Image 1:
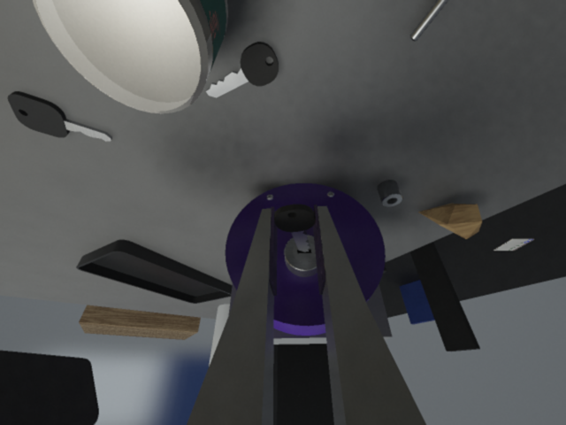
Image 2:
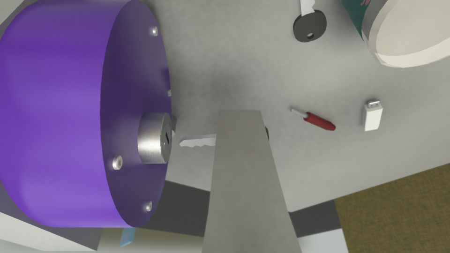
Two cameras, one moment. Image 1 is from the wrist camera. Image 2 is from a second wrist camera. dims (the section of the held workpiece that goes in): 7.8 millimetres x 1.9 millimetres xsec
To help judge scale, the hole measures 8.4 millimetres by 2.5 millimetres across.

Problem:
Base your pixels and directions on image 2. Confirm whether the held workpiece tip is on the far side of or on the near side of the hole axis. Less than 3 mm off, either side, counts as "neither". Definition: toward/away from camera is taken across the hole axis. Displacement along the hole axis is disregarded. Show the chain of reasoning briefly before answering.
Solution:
Image 2: tip at [180, 143], hole at [167, 137]
Image 1: tip at [306, 250], hole at [304, 251]
Let g be the gap along the axis, d the offset away from image 2's camera, and s the offset downward in image 2
s ≈ 2.5 mm
In image 2 it looks 6.0 mm out along the axis: 0.98 g + 0.21 d = 6.0
In image 1 it looks 1.1 mm across the axis (right is positive): 0.8 d + 0.6 s = 1.1
Solving: g = 6.2 mm, d = -0.5 mm
Answer: neither

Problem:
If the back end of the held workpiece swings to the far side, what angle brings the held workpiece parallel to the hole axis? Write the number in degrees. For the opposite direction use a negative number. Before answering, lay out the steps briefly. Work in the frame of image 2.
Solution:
If it were straight, the held workpiece would be seen about 81° from end-on
It's seen about 72° from end-on
Its back end leans 81 - 72 = 9° to the near side, so its tip points to the far side
Answer: 9

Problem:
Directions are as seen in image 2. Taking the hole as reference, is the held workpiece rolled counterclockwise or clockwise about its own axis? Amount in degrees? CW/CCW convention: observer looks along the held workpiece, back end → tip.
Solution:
0 deg

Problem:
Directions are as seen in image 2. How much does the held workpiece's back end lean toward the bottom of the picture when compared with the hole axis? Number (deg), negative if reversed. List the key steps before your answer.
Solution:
Tip at [180, 143]
30 mm back along its center line: [243, 138]
If it were straight, that would be at [243, 143]
The difference has a component of 5.8 px toward the top of the picture
At about 2.14 px/mm, that's 5.8 / 2.14 = 2.7 mm
Its back end leans asin(2.7 / 30) = 5° that way, so its tip points toward the bottom of the picture
Answer: -5

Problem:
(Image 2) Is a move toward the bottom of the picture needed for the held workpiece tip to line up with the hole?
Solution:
No

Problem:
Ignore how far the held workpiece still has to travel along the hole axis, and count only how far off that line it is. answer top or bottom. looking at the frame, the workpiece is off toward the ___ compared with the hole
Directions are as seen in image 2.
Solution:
bottom
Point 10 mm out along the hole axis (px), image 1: [304, 243]
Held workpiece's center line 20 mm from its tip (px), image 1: [299, 232]
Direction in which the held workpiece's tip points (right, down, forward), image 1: [0.25, 0.56, 0.79]
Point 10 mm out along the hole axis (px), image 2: [188, 138]
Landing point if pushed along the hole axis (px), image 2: [166, 143]
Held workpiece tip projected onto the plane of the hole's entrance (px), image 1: [306, 254]

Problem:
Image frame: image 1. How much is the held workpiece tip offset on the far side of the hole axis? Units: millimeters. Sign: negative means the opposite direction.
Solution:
-2.3

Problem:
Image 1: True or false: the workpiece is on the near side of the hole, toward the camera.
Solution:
True

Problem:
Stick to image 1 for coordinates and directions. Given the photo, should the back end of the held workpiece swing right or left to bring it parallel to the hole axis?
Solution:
Right

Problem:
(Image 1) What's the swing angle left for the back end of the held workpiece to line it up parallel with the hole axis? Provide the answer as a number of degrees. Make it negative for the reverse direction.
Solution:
-10
